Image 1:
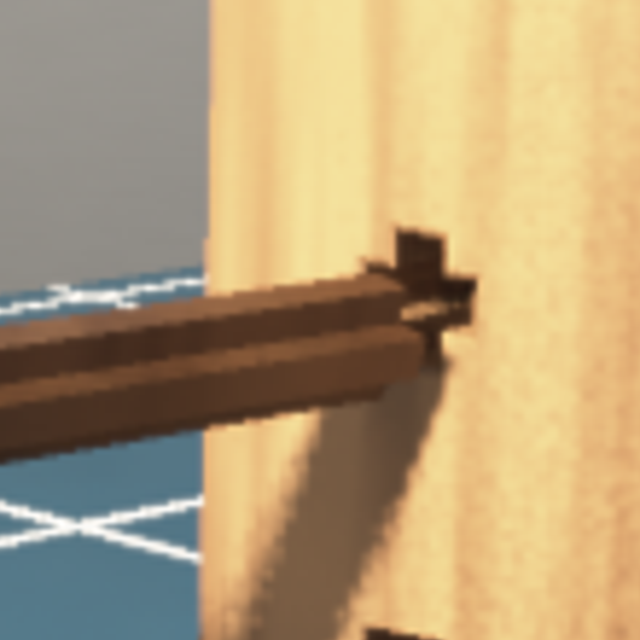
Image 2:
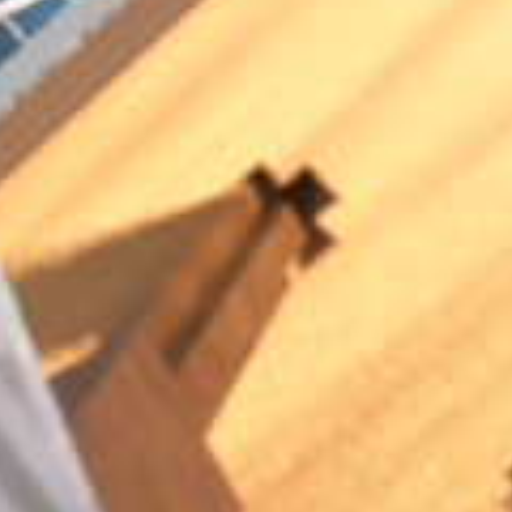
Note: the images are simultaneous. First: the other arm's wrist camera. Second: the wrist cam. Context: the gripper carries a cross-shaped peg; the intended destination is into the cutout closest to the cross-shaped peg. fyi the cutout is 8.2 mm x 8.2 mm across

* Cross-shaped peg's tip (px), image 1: [379, 335]
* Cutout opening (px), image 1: [414, 300]
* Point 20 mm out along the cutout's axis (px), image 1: [229, 347]
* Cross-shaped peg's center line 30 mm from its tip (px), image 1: [12, 393]
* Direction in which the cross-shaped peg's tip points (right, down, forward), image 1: [0.59, -0.17, 0.79]
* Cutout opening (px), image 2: [279, 221]
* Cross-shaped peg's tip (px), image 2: [251, 244]
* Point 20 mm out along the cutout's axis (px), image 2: [276, 326]
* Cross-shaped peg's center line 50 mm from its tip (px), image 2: [112, 450]
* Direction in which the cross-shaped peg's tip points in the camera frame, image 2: [0.22, -0.23, 0.95]
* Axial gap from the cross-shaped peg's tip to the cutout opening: 2.8 mm
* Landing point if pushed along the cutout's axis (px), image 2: [252, 231]
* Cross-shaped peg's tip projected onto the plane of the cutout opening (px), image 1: [403, 329]
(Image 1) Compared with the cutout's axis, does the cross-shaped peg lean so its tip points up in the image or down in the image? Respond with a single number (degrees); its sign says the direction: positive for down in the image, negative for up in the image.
4
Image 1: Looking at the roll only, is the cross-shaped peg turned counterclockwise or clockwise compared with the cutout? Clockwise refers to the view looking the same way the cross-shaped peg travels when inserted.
Clockwise
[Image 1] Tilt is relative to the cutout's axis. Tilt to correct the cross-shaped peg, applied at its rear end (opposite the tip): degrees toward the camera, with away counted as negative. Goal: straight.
10°
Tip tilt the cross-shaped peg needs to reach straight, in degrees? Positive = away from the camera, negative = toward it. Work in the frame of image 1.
+10°
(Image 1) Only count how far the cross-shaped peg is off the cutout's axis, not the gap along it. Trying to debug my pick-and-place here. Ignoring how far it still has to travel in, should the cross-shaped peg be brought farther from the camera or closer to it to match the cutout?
Closer
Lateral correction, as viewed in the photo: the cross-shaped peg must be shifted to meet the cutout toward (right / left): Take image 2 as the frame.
Right
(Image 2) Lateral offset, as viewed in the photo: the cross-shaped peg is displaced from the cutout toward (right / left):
Left
